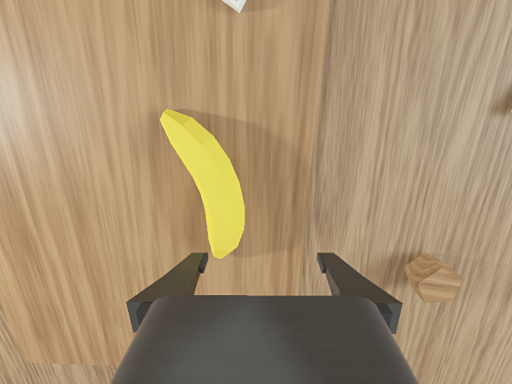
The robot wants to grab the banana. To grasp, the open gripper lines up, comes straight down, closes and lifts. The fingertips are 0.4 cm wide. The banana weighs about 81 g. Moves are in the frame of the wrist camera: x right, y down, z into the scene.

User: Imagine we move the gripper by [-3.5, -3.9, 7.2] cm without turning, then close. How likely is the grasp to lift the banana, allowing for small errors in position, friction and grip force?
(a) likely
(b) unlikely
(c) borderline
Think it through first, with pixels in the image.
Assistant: Open fingertips: [183, 189] and [255, 189]
Their height above the table: 1.1 cm
Way in: clear.
The fingers overlap it by 1.9 cm from their tips.
Width at the pads: 3.5 cm
Once gripped, the pads press on it about 15° from head-on.
Weight: about 81 g
Center of mass: [213, 189], 0.1 cm horizontally from the middle of where it's gripped
The pads can hold that.
Answer: a

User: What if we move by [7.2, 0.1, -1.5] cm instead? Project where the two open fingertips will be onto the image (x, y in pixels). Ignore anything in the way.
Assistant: [340, 264] and [461, 264]

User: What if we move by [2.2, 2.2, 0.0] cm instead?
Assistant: [246, 293] and [355, 293]
